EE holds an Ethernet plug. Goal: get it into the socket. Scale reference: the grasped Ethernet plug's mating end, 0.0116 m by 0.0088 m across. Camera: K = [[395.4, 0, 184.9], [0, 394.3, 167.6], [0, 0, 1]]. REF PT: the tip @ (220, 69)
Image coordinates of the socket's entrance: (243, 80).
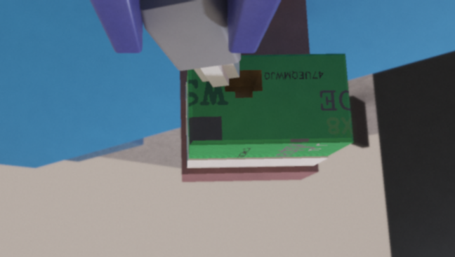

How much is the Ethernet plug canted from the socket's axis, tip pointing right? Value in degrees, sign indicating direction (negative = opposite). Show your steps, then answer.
Tip at (220, 69)
30 mm back along its center line: (192, 18)
If it were straight, that would be at (232, 17)
The difference has a component of 38.6 px left
At about 4.2 px/mm, that's 38.6 / 4.2 = 9.2 mm
Its rear end leans asin(9.2 / 30) = 18° that way, so its tip points right
Final answer: 18

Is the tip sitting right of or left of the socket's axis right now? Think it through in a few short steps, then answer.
Tip at (220, 69), socket at (243, 80)
Gap along the axis ≈ 8.0 mm
Pushed straight in, it lands at (218, 79)
Its miss has a component of 23.8 px left
Scale that way ≈ 3.03 px/mm
Offset = 23.8 / 3.03 = 7.9 mm
Final answer: Left

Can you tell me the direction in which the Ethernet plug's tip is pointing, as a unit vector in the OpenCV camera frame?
[0.31, 0.18, 0.93]
